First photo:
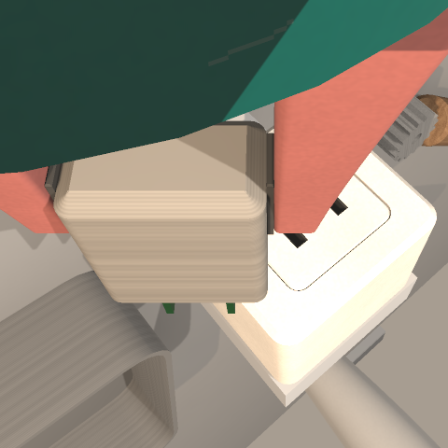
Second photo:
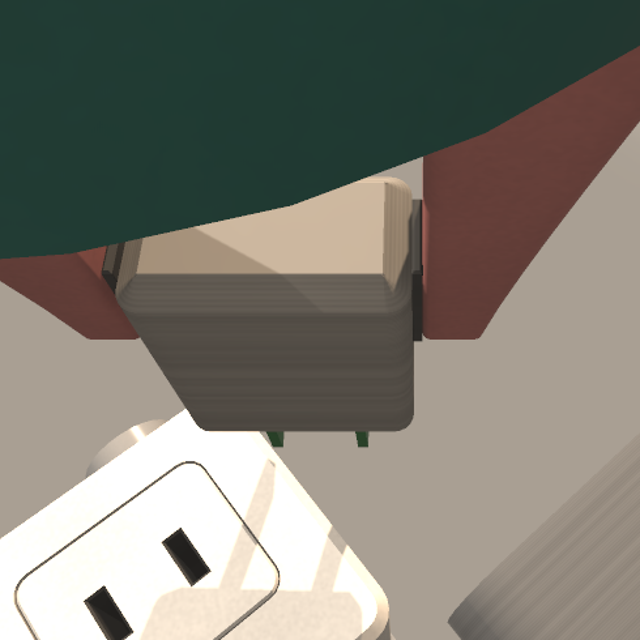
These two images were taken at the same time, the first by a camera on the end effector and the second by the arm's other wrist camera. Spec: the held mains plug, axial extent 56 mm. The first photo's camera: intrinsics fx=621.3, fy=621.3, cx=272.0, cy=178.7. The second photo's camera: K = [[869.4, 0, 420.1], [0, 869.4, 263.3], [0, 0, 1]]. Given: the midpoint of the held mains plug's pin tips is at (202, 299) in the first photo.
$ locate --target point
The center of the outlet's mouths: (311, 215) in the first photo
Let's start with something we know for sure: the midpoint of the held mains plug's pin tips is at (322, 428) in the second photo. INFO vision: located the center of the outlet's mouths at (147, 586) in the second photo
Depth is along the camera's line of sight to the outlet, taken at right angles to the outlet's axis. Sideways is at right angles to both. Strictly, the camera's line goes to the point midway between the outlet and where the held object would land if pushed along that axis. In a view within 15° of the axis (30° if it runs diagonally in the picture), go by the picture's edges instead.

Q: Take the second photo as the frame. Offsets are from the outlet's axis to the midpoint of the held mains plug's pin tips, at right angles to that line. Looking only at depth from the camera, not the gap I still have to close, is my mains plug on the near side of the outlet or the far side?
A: It's on the far side.
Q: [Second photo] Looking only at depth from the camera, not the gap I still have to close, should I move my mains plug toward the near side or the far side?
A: Toward the near side.
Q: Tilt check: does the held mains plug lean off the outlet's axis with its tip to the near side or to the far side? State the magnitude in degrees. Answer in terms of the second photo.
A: 0 degrees
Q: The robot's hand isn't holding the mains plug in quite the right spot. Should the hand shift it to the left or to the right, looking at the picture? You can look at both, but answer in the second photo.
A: It should shift it to the left.
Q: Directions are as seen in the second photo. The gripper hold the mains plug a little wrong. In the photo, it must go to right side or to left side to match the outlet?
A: Left side
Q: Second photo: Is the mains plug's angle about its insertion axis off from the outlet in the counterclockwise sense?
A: No.
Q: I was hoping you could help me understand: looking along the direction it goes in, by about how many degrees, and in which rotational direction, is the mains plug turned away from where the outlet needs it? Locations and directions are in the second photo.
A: 40° clockwise
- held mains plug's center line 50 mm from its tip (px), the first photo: (167, 180)
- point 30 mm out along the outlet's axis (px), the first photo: (316, 147)
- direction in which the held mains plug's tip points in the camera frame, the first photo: [0.00, 0.50, 0.86]
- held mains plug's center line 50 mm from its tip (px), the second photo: (274, 260)
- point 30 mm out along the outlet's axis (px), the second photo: (82, 532)
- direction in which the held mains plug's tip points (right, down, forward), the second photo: [0.00, 0.50, 0.86]
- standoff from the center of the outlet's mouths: 5.1 mm
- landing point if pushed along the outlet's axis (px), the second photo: (324, 439)
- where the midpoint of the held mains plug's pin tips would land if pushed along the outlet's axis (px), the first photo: (204, 307)
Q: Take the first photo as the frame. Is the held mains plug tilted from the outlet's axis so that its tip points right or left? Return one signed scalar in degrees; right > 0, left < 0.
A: -1
